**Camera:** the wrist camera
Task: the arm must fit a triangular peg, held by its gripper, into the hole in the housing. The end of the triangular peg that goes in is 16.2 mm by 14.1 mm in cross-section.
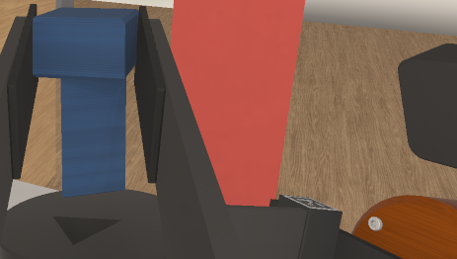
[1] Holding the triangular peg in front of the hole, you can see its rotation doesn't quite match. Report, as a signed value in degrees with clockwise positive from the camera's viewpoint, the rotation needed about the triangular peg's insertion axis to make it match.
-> -33 degrees
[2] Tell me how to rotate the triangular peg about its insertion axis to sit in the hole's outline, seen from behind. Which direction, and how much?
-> Counterclockwise, 33 degrees
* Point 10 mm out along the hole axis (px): (81, 188)
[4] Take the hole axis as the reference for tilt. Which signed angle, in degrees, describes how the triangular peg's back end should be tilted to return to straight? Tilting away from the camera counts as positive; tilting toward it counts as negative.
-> +6°
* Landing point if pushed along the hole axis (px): (90, 225)
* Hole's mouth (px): (82, 226)
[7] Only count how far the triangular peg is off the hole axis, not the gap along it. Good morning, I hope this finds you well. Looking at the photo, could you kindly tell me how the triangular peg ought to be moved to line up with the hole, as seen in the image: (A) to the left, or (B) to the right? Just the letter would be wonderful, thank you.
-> A
